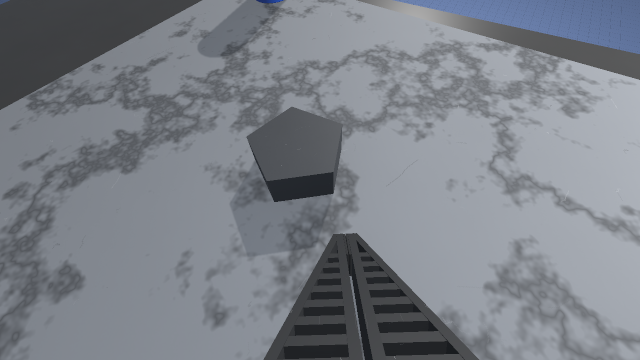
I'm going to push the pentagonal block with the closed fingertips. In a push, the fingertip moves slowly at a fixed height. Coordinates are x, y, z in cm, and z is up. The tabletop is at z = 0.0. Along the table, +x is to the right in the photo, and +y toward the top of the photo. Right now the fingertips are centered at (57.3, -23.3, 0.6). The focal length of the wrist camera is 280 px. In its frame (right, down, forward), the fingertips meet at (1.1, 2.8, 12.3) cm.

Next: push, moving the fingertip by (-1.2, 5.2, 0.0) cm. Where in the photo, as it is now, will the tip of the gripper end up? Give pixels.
(318, 152)

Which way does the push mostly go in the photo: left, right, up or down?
up

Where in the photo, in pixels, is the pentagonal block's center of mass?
(298, 154)

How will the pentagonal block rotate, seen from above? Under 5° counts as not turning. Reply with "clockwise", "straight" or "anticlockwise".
anticlockwise
